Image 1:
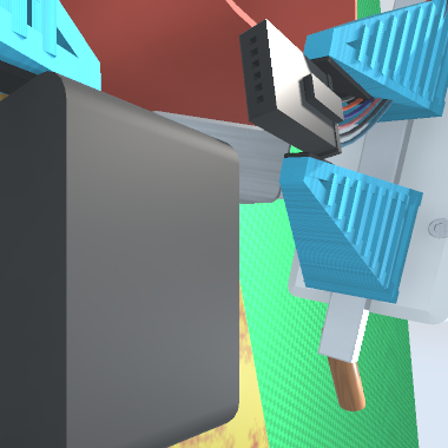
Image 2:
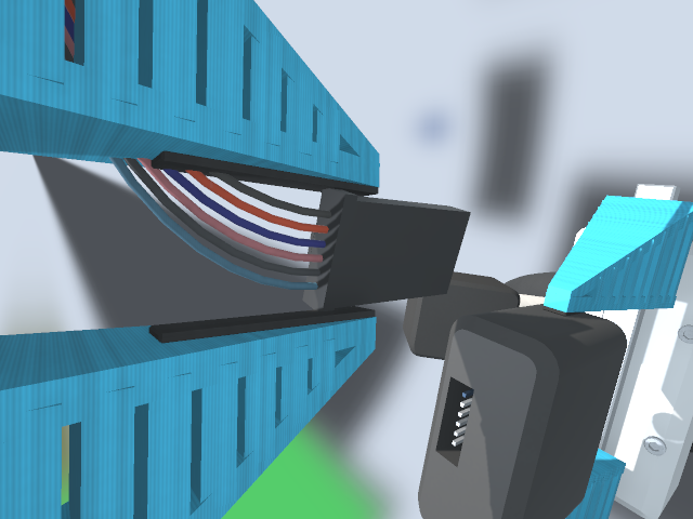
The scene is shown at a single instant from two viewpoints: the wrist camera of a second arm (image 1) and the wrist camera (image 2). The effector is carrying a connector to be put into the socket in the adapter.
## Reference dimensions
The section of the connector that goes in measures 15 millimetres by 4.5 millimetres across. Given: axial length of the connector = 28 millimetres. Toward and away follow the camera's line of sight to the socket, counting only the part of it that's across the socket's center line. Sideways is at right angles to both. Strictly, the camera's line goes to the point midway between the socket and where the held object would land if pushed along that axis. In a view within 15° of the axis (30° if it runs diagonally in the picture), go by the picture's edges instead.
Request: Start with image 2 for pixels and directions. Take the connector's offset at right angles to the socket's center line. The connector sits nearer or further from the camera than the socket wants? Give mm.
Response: Nearer, 11 mm.
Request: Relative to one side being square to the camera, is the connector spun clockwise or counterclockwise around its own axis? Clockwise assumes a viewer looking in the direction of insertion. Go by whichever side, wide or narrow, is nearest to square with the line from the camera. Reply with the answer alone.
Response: clockwise
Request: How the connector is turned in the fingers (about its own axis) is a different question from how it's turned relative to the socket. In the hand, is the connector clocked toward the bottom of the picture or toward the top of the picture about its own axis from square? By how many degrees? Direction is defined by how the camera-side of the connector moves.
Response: 18 degrees down
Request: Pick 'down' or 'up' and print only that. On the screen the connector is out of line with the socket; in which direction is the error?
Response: up
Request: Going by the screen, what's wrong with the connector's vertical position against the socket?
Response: It's high
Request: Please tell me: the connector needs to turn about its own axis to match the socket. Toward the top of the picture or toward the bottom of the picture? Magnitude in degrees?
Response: 7 degrees up
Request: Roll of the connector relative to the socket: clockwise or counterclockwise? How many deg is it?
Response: 7 degrees clockwise
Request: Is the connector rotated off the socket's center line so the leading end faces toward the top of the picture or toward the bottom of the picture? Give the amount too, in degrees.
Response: 1 degree up
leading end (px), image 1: (256, 69)
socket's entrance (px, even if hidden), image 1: (212, 265)
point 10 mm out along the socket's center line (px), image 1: (242, 267)
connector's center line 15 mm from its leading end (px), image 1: (296, 99)
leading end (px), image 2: (449, 250)
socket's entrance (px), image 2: (454, 421)
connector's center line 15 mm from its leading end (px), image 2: (389, 250)
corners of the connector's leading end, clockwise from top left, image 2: (450, 206), (472, 212), (447, 293), (428, 284)
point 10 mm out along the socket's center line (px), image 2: (418, 437)
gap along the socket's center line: 3 mm
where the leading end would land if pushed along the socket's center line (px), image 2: (458, 250)
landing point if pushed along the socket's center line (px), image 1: (247, 64)
